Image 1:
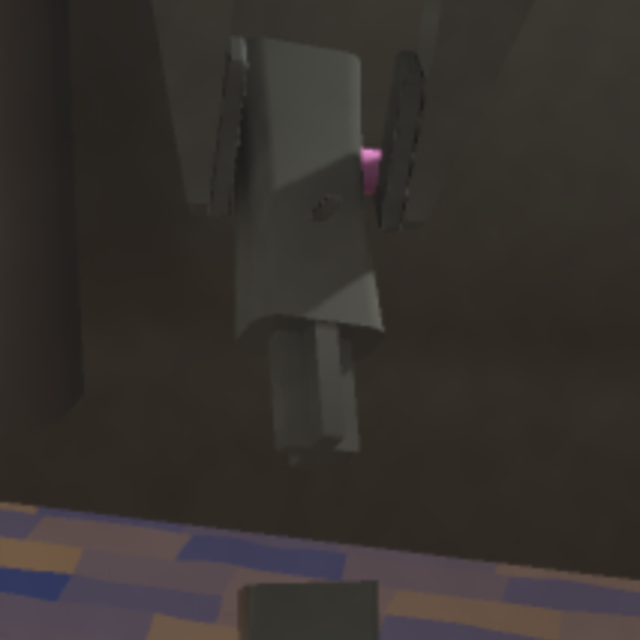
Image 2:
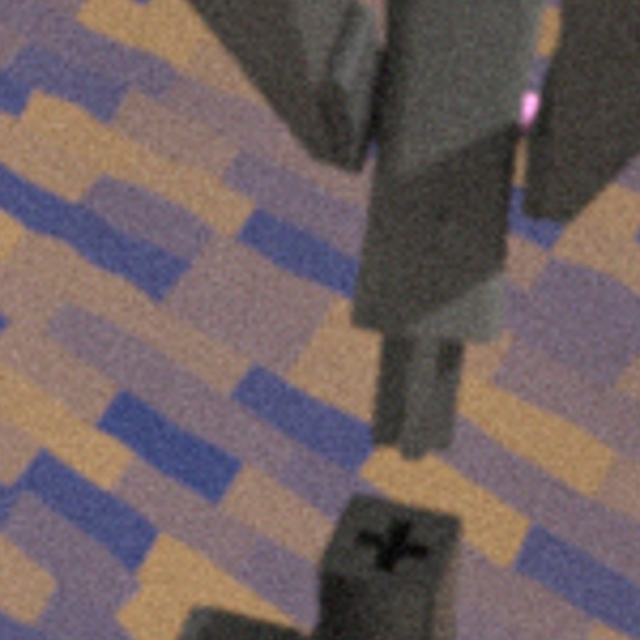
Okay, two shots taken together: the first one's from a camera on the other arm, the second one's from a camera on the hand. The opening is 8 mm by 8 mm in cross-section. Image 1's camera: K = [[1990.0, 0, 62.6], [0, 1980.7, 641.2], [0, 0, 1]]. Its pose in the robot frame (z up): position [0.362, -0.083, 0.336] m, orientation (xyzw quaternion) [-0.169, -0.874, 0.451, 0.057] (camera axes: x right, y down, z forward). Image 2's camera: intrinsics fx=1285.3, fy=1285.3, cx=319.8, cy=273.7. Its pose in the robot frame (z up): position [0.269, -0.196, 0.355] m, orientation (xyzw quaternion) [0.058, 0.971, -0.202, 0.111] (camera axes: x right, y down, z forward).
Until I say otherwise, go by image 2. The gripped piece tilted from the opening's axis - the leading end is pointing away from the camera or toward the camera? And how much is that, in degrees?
toward, 17°
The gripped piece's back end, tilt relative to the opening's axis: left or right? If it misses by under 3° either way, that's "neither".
right
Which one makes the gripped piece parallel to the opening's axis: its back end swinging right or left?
left
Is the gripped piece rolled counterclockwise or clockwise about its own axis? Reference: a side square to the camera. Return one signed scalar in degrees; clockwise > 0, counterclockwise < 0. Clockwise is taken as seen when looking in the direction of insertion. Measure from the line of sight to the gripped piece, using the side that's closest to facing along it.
-6
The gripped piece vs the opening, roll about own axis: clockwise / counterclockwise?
counterclockwise
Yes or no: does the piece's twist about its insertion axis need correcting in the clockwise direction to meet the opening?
Yes
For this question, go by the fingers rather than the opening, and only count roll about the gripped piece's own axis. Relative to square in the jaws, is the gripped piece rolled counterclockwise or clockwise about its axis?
counterclockwise
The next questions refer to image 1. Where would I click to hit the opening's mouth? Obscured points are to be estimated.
(305, 586)
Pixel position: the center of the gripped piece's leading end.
(317, 453)
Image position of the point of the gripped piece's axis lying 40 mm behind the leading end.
(292, 98)
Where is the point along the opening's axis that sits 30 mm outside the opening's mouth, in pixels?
(295, 275)
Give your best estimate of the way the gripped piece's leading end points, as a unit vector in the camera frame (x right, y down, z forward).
[0.02, 0.94, -0.33]
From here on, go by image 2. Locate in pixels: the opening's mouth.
(391, 542)
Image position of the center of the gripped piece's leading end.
(410, 445)
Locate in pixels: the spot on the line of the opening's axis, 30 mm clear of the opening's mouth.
(397, 290)
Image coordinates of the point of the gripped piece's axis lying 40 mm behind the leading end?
(461, 22)
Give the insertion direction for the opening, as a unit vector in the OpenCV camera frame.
[0.01, 0.85, 0.52]
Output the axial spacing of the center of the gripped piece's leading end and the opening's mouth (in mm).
12.8 mm
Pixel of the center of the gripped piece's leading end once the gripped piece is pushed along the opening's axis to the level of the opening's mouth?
(406, 544)
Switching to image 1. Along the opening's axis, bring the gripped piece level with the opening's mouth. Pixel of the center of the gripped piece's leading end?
(322, 585)
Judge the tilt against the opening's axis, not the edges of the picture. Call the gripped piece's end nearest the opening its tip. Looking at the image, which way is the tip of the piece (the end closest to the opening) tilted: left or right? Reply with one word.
right
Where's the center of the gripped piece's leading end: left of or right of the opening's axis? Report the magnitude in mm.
right, 1.6 mm
